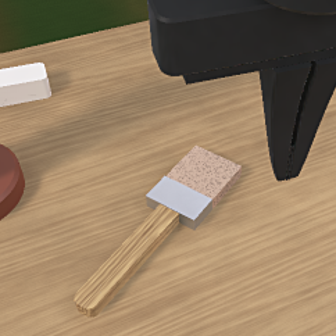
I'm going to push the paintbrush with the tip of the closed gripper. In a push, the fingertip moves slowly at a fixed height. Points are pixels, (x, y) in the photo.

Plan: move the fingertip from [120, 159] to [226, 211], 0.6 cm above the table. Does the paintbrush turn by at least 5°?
Yes
